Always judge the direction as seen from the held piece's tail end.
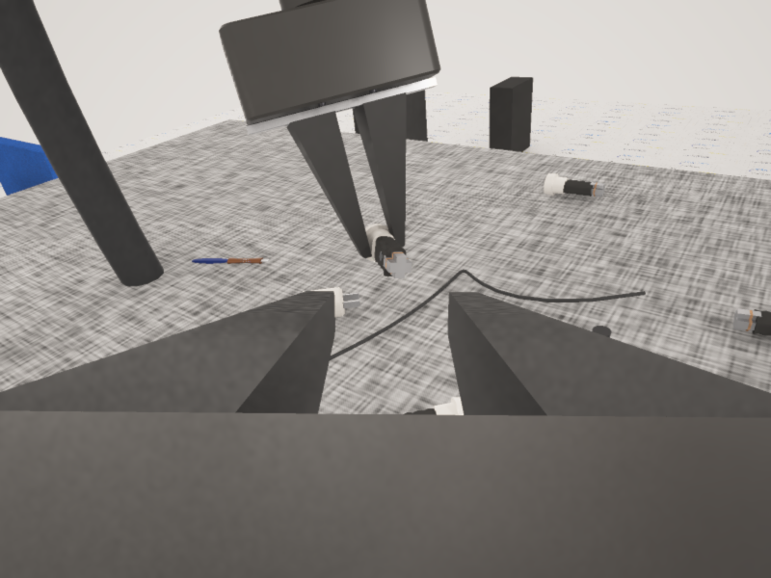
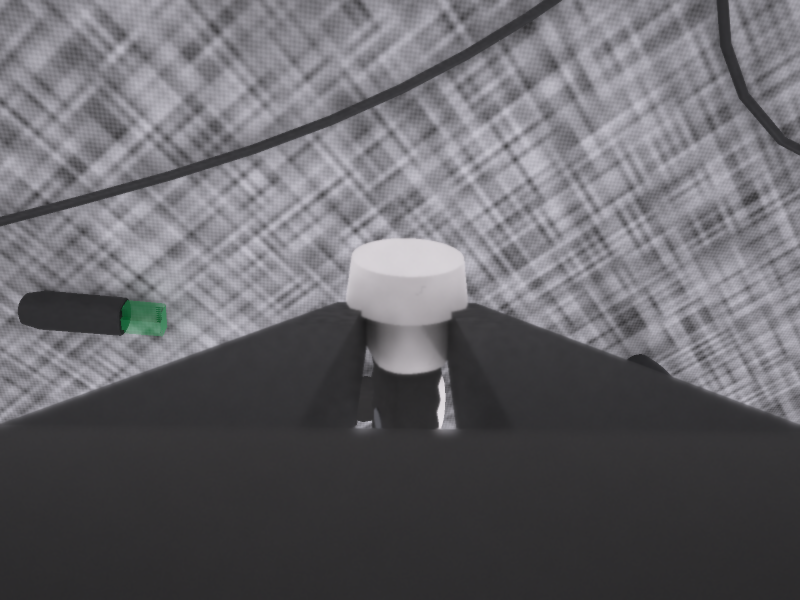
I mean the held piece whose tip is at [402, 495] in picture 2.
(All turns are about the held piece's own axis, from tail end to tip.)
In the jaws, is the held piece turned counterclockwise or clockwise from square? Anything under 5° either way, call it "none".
Counterclockwise

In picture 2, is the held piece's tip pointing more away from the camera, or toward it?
Away
